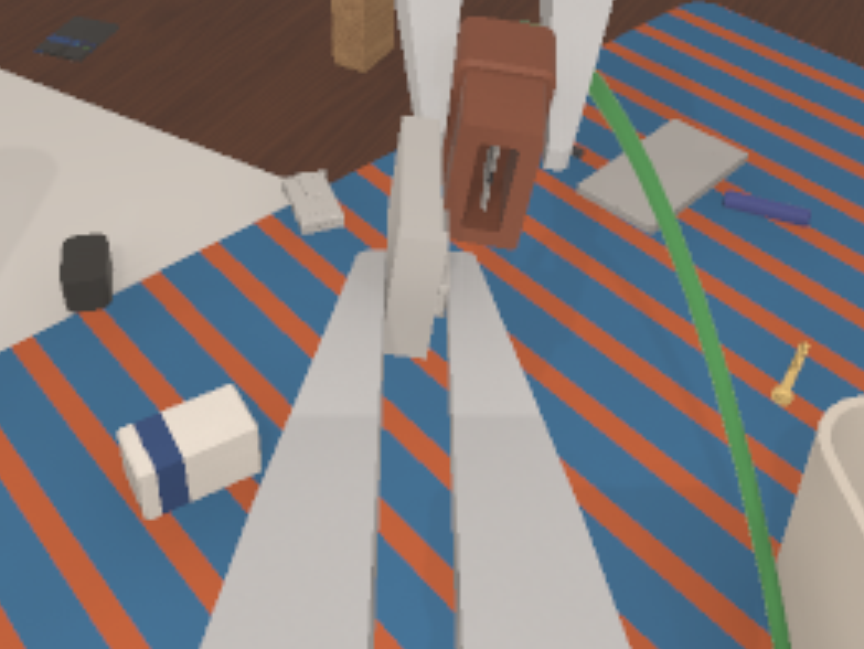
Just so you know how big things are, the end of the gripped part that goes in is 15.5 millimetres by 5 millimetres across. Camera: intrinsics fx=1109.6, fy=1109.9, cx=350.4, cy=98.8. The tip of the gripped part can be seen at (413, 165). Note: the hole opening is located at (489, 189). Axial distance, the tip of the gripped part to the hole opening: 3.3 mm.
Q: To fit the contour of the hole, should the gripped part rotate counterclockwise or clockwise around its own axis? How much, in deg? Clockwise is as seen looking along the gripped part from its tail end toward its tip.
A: 0 deg
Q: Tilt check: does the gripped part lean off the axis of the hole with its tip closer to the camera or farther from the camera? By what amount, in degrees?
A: farther, 9 deg
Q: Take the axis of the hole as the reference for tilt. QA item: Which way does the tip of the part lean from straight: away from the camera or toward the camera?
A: The tip leans 9° away from the camera.
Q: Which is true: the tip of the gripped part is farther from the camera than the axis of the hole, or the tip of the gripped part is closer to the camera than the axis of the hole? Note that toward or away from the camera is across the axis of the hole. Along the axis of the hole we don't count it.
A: closer
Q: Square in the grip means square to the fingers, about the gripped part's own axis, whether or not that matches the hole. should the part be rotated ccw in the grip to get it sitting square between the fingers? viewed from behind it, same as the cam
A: yes
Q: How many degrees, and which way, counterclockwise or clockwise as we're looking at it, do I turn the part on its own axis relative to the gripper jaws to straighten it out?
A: 8 degrees counterclockwise
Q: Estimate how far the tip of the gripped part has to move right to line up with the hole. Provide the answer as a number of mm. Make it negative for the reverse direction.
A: 10.6
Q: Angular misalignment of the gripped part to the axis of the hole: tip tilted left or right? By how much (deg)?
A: left, 5 deg
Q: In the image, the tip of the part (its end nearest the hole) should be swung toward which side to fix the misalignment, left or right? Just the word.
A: right
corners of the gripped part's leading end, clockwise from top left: (402, 113), (440, 118), (424, 214), (387, 210)
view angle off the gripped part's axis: 34 deg
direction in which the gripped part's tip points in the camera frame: [0.05, -0.50, 0.86]
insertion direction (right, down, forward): [0.14, -0.62, 0.77]
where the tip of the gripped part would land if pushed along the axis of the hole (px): (415, 149)
